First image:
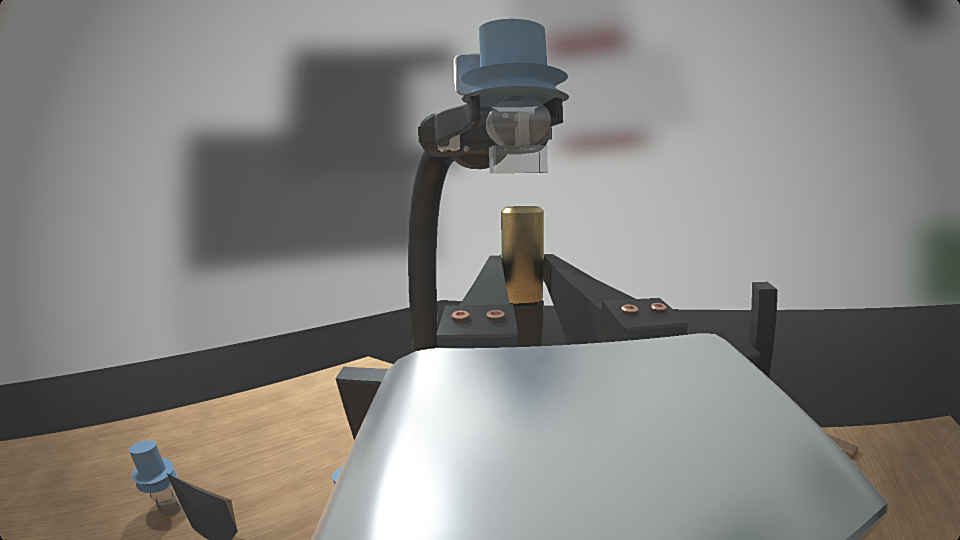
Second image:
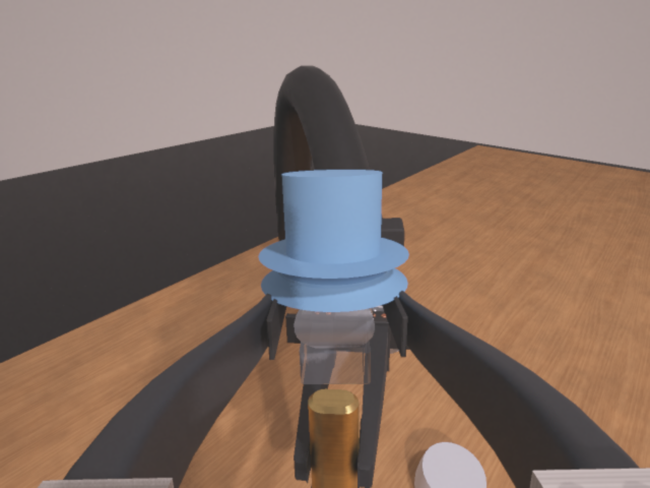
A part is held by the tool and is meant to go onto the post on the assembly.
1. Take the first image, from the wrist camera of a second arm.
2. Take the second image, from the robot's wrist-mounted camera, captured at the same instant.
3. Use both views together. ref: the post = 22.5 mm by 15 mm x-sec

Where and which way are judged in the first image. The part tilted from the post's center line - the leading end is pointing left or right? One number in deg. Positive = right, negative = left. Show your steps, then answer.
Leading end at [517, 173]
50 mm back along its center line: [514, 80]
If it were straight, that would be at [514, 80]
The difference has a component of 0.0 px right
At about 1.93 px/mm, that's 0.0 / 1.93 = 0.0 mm
Its rear end leans asin(0.0 / 50) = 0° that way
=> 0
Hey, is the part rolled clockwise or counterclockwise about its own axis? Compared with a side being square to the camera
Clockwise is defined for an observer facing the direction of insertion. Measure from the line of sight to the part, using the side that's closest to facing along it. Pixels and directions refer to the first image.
counterclockwise
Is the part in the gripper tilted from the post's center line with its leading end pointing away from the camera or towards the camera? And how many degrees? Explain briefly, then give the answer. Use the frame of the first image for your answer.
If it were straight, the part would be seen about 89° from end-on
It's seen about 89° from end-on
Its rear end leans 89 - 89 = 0°
=> 0°
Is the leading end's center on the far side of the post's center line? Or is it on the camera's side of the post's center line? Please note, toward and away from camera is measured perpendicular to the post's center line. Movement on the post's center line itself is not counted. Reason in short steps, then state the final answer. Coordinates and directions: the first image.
The first image: leading end at [517, 173], post at [522, 207]
The second image: leading end at [335, 368], post at [333, 397]
Let g be the gap along the axis, d the offset away from the first image's camera, and s the offset to the right in the first image
s ≈ -2.1 mm
In the first image it looks 17.9 mm out along the axis: 0.99 g + 0.11 d = 17.9
In the second image it looks 10.9 mm out along the axis: 0.77 g - 0.62 d + 0.14 s = 10.9
Solving: g = 17.7 mm, d = 3.9 mm
=> far side
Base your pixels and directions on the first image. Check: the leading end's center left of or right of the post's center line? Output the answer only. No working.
left
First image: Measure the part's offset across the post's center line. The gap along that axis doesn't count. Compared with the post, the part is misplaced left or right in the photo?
Left
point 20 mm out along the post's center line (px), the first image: [521, 168]
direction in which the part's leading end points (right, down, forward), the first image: [0.03, 0.96, 0.29]
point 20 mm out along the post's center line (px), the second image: [332, 358]
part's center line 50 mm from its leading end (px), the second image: [333, 254]
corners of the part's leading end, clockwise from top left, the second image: [304, 355], [366, 354], [370, 384], [300, 384]
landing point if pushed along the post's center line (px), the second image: [336, 404]
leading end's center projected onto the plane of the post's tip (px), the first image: [518, 206]
